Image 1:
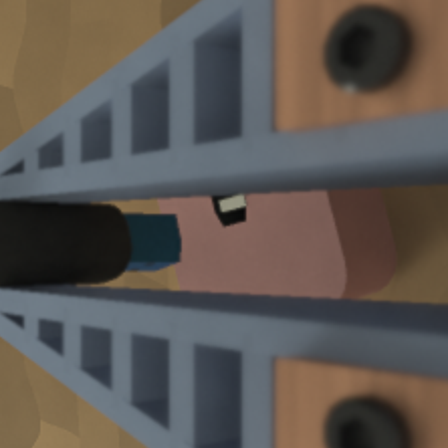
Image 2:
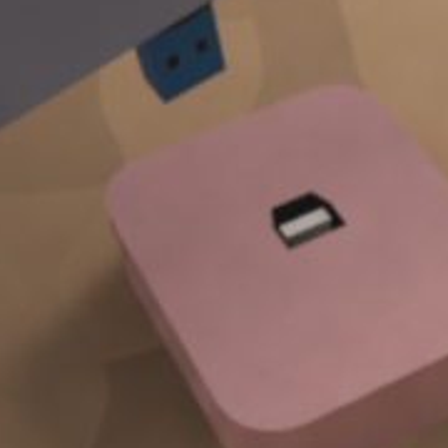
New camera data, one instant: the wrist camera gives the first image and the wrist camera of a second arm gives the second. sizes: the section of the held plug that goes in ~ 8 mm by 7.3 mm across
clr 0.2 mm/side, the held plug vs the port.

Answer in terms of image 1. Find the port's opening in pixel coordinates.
[229, 204]
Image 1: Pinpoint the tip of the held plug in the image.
[164, 244]
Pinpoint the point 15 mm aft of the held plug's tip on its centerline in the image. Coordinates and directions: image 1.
[90, 244]
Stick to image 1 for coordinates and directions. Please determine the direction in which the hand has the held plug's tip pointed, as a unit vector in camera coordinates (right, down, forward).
[0.81, 0.00, 0.58]
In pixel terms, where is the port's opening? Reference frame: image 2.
[304, 218]
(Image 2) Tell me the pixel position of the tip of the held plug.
[178, 67]
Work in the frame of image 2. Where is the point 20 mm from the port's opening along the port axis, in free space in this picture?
[288, 100]
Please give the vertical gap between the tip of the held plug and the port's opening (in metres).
0.027 m
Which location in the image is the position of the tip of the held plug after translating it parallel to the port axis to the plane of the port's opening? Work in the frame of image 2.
[215, 228]
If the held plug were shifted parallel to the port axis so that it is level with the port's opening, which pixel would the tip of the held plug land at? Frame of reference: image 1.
[278, 216]
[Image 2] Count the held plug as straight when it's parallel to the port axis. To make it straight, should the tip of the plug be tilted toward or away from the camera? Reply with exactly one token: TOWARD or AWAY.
TOWARD
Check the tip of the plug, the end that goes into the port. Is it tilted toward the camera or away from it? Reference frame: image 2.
Away from it
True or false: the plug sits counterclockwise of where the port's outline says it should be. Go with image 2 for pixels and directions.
True.
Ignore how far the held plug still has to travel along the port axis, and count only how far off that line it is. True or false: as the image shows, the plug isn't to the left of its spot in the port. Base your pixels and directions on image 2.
False
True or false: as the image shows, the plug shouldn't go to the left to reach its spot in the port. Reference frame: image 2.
True
